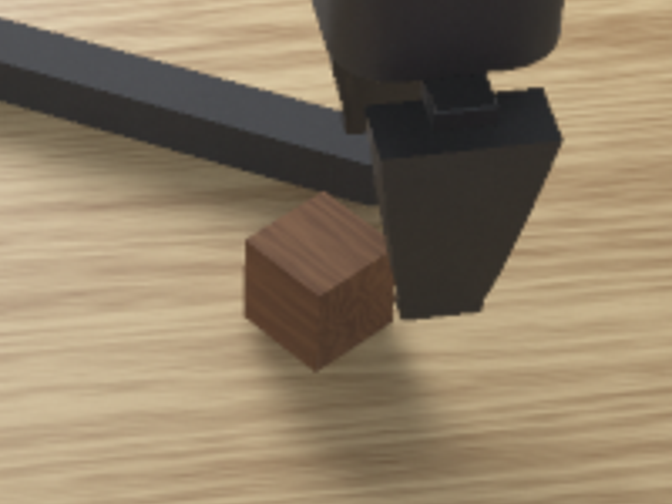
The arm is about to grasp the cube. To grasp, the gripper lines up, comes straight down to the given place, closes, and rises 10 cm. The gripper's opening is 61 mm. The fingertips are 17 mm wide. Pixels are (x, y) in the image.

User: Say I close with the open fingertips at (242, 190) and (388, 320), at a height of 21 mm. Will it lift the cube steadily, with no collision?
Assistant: Yes.
